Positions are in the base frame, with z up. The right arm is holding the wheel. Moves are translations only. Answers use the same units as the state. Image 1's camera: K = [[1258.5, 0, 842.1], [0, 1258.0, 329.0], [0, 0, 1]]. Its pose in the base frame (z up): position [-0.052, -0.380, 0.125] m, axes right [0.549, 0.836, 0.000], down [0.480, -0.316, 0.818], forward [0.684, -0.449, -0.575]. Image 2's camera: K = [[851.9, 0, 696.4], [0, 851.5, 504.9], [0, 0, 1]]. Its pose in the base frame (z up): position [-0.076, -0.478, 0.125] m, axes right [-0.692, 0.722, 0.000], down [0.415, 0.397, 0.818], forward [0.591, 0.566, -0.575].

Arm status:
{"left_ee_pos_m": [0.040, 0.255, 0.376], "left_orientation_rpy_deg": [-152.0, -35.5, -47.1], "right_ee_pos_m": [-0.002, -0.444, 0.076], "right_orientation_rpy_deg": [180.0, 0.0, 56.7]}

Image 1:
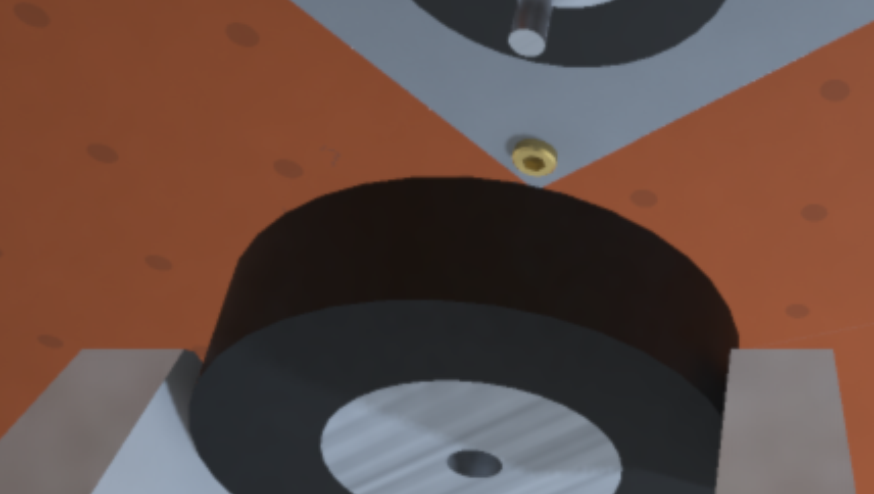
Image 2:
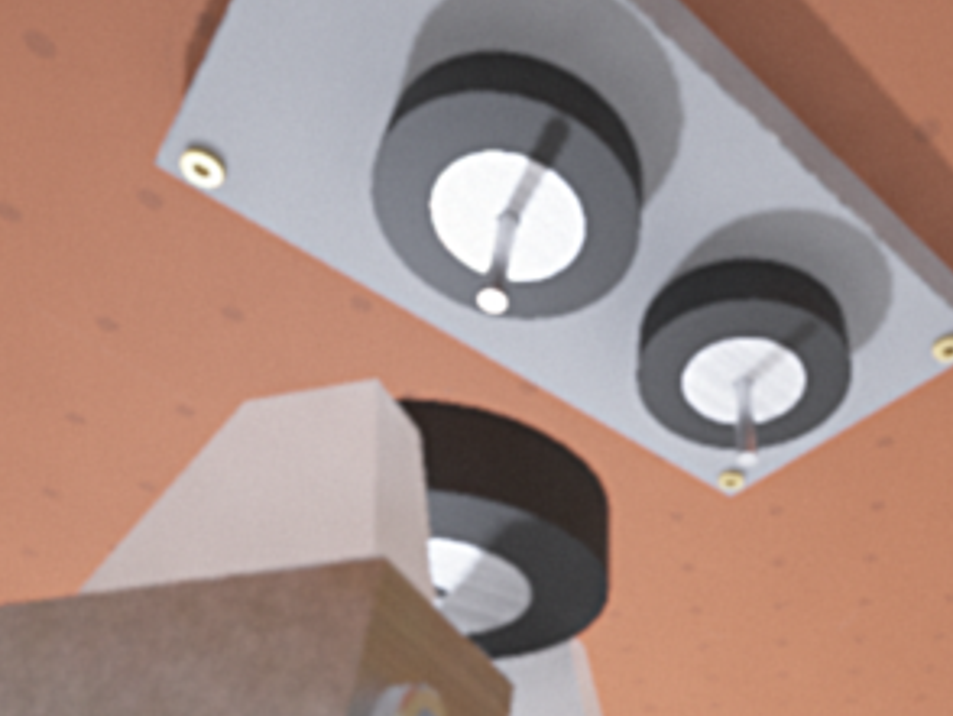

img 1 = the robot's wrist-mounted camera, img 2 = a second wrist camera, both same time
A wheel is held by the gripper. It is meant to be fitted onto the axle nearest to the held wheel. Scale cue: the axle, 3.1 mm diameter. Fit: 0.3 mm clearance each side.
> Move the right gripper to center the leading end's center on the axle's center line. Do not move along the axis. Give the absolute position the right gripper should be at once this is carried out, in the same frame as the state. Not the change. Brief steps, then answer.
Now at [-0.002, -0.444, 0.076]
Move by [-0.003, 0.000, 0.000]
x: -0.002 - 0.003 = -0.005
y: -0.444 + 0.000 = -0.444
z: 0.076 + 0.000 = 0.076
So: [-0.005, -0.444, 0.076]
